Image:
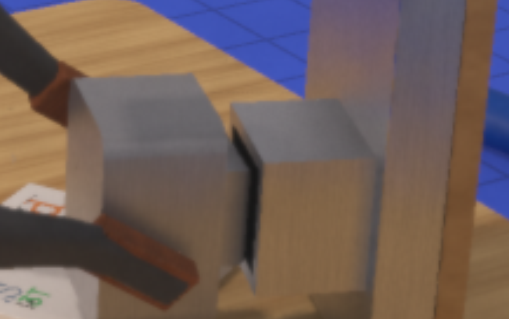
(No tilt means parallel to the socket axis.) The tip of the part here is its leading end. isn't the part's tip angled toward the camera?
no

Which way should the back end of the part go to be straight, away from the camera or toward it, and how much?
Away from the camera, 2 degrees.

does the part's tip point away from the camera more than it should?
yes

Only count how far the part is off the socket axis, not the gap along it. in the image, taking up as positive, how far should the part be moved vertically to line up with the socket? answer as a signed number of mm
-0.8 mm

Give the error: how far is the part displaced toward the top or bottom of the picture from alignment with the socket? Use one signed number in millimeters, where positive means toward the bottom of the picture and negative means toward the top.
-0.8 mm
